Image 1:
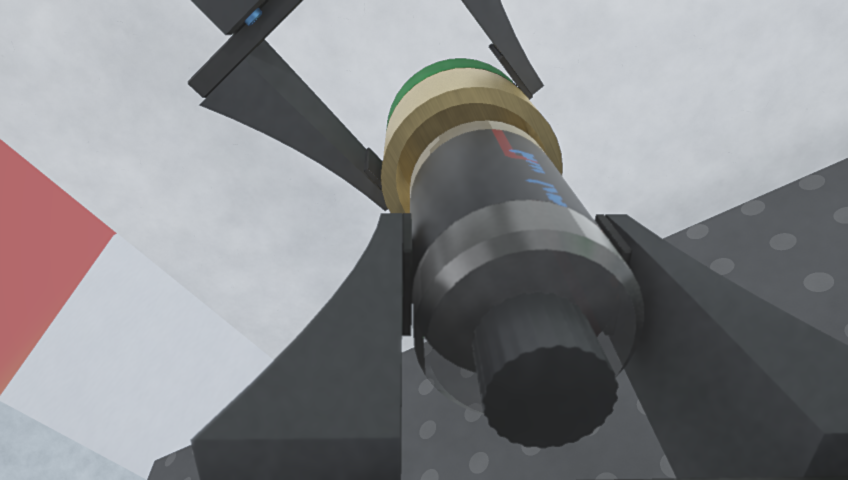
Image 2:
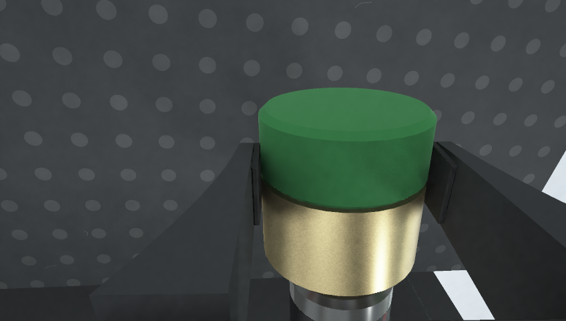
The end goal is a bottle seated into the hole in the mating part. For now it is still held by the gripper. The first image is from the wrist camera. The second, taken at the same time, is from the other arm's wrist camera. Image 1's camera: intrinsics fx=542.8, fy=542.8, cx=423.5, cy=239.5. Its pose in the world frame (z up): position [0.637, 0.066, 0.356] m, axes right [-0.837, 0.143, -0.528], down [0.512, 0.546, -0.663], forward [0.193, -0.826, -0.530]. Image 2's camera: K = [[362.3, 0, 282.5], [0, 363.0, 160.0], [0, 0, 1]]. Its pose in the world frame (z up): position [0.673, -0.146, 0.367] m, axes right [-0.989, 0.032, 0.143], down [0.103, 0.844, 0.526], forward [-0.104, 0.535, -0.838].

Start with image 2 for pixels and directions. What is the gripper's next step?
It's lined up and straight, so guide it straight in.
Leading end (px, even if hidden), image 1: (480, 188)
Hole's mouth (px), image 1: (472, 179)
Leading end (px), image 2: (340, 265)
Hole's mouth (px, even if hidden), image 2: (337, 241)
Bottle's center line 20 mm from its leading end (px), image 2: (338, 310)
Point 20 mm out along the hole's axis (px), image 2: (335, 289)
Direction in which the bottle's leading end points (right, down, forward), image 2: [-0.02, -0.92, -0.40]
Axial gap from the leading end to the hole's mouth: 9 mm
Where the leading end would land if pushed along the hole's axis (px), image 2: (342, 242)
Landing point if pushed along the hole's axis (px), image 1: (475, 174)
